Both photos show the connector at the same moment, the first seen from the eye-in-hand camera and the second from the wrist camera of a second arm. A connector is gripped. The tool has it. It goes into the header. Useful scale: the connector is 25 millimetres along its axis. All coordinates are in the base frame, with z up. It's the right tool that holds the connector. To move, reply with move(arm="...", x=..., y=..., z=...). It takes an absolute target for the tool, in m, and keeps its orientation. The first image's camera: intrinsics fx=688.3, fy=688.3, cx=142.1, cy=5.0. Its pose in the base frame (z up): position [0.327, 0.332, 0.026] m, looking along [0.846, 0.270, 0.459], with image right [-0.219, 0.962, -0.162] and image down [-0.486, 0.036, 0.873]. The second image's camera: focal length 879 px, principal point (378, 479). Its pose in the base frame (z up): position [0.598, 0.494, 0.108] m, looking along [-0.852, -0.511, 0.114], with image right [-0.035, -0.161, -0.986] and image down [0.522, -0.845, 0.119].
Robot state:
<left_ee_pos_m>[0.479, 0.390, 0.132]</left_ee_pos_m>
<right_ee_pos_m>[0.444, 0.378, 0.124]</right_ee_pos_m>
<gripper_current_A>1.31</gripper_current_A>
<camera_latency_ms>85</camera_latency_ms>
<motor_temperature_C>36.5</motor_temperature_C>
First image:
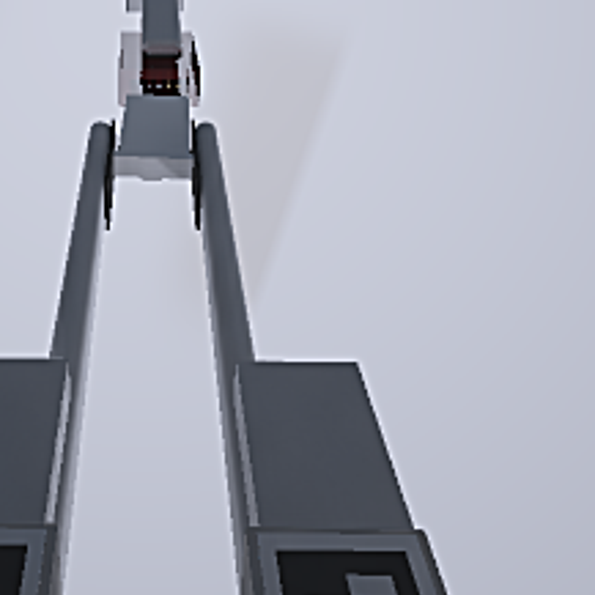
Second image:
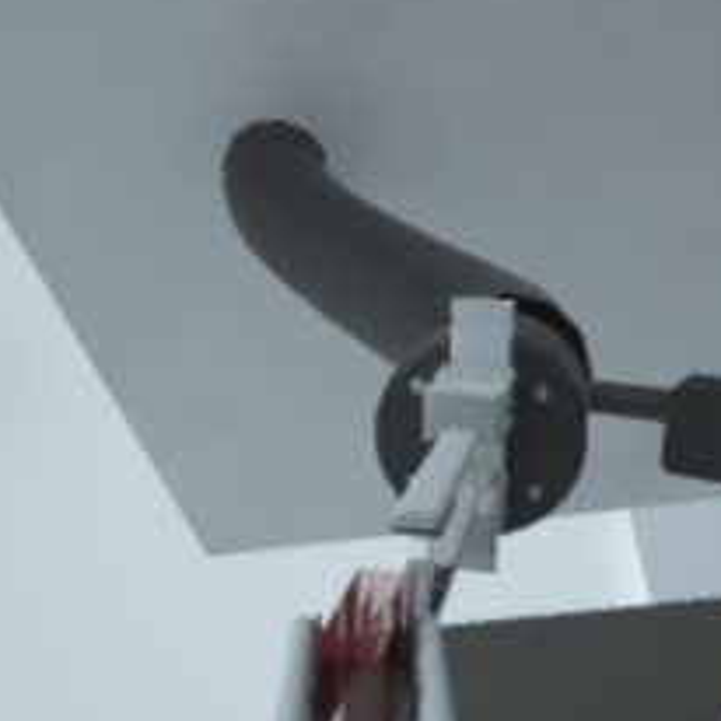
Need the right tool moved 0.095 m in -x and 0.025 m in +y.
move(arm="right", x=0.349, y=0.403, z=0.124)

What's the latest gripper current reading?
1.31 A

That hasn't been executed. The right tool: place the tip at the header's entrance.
move(arm="right", x=0.457, y=0.383, z=0.129)
